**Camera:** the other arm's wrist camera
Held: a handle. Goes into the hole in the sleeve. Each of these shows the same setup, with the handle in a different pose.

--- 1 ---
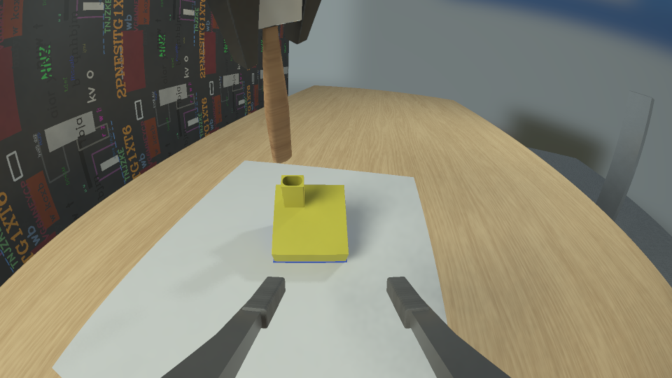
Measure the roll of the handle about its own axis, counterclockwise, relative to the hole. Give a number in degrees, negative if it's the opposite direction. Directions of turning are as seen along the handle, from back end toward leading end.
25
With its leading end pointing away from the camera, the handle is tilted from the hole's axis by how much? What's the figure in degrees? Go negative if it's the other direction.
2
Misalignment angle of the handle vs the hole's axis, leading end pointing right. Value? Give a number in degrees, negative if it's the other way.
0
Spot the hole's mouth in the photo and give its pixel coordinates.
[292, 180]
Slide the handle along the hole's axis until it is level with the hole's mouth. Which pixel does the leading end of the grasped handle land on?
[285, 178]

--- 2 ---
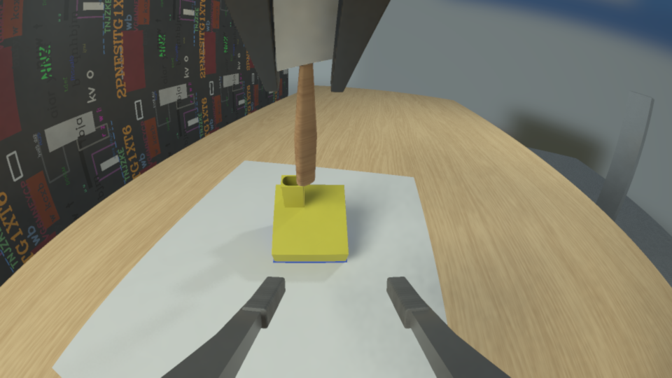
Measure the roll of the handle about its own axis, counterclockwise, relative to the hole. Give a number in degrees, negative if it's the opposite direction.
24
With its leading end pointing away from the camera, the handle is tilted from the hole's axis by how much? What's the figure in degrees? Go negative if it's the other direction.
0
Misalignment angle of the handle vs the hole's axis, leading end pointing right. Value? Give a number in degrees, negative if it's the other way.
0
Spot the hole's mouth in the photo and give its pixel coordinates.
[292, 180]
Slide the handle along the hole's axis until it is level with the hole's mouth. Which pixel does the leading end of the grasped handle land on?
[306, 187]

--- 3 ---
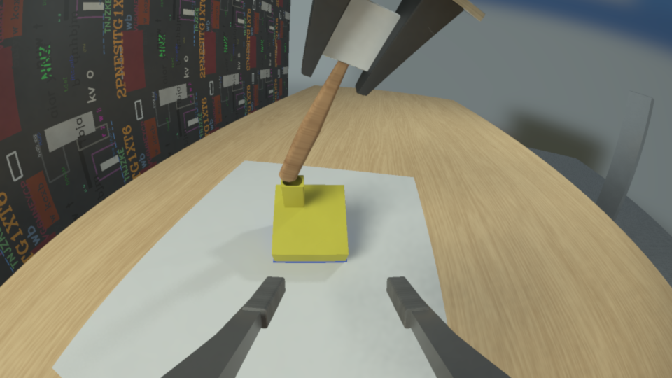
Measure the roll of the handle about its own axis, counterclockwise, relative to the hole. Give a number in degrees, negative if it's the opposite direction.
0
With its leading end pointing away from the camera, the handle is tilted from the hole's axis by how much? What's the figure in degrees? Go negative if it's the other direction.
-6
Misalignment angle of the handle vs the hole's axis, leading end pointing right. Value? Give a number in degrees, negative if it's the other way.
-21
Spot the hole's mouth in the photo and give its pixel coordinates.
[292, 180]
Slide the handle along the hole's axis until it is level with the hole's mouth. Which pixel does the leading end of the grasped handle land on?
[286, 180]

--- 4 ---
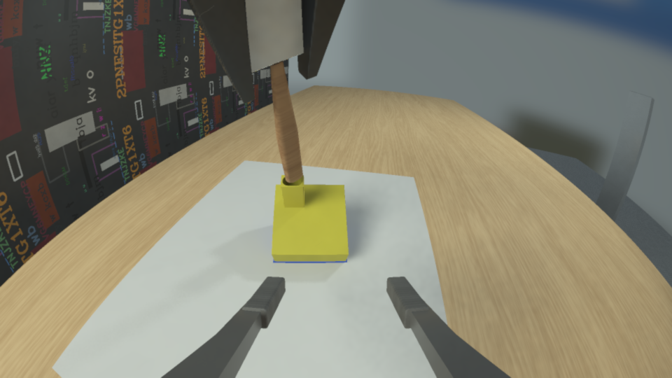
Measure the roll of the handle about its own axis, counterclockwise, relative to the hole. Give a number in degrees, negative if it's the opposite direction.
32
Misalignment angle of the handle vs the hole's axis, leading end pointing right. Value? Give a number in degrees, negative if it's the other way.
3
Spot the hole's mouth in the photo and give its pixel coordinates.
[292, 180]
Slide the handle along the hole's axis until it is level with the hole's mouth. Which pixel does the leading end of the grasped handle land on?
[295, 182]

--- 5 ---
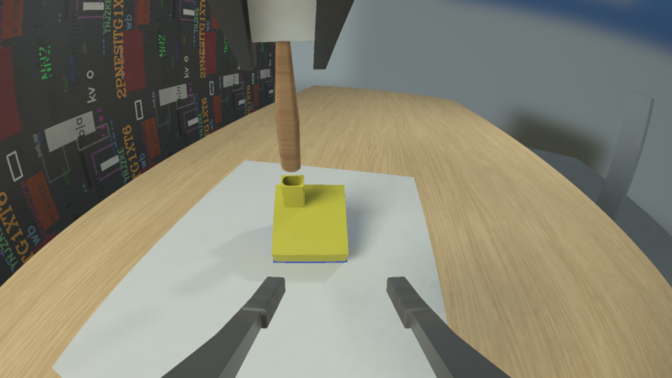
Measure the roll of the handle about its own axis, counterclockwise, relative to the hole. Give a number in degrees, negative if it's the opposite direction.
0
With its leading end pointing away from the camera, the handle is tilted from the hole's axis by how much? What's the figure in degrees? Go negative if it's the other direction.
0
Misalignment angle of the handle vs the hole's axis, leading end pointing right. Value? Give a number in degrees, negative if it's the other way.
0
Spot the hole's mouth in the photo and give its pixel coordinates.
[292, 180]
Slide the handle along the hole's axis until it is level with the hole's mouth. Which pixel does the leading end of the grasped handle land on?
[292, 180]

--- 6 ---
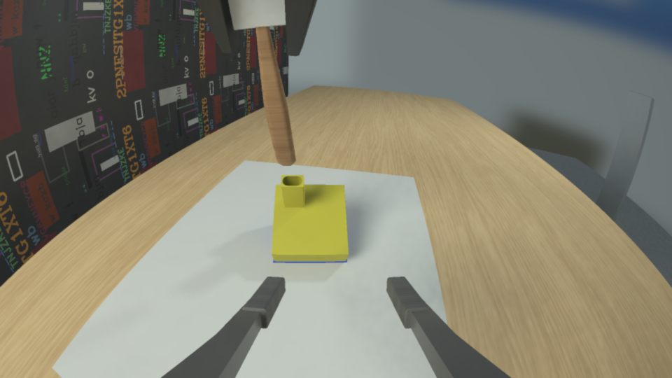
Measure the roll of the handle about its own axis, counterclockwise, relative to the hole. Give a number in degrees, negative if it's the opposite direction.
-2
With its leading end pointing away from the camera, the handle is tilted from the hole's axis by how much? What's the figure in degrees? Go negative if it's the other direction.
-5
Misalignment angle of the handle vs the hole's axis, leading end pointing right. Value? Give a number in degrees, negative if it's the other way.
4
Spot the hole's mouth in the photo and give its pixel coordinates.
[292, 180]
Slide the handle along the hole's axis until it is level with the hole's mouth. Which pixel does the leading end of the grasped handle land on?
[288, 177]

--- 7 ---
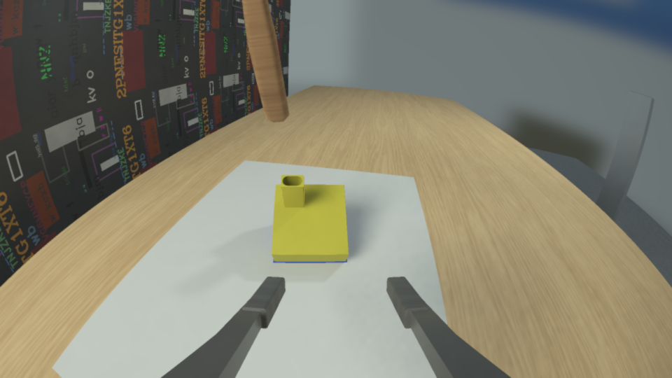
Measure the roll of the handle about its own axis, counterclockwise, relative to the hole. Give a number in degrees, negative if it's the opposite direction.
0
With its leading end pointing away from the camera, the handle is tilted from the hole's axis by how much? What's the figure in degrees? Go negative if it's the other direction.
-5
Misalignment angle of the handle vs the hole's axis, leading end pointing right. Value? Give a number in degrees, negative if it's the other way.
5
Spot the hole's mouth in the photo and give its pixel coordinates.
[292, 180]
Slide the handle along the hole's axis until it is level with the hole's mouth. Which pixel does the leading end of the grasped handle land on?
[285, 178]

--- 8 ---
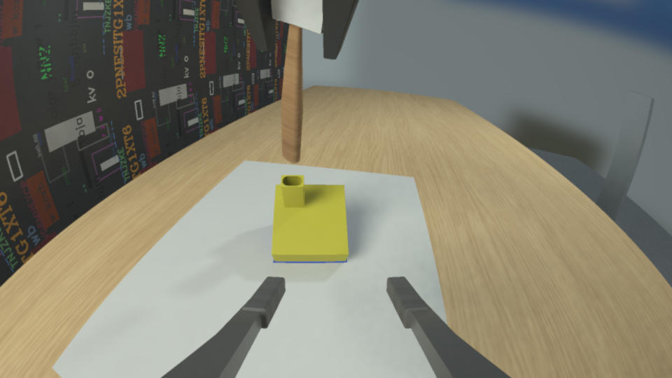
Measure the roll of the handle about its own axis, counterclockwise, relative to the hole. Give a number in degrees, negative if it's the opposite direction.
-33
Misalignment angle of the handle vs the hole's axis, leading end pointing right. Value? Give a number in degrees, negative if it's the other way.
-3
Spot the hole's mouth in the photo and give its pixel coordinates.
[292, 180]
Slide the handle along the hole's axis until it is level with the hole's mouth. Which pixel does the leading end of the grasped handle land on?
[292, 176]
